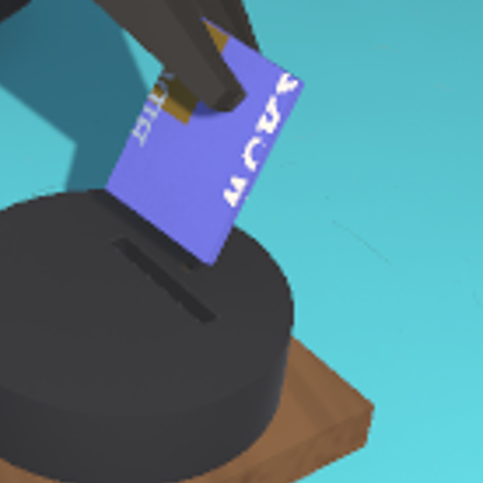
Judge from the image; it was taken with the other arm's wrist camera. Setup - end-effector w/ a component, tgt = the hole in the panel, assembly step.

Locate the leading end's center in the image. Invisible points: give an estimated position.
(157,226)

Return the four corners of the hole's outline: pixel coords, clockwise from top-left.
(110,240), (125,234), (218,316), (203,322)

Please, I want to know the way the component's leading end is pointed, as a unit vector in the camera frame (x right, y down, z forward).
[-0.43, 0.84, 0.33]

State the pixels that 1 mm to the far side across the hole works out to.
3.8

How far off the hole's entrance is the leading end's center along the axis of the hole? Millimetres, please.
7.2 mm

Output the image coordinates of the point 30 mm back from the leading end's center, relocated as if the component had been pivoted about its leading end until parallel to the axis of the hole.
(173,63)

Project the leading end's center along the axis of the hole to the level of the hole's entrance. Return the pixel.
(154,261)

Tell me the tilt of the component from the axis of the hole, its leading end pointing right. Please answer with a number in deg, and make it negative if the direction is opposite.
-20

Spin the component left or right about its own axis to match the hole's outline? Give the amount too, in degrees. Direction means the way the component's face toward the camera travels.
left, 6°

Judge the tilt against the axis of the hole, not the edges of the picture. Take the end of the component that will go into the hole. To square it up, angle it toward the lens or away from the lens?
Away from the lens

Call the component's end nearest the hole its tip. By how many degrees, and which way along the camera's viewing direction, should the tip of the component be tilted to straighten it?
20° away from the camera

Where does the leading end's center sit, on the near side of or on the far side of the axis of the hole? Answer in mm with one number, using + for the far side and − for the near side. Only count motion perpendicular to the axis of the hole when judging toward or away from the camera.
+3.9
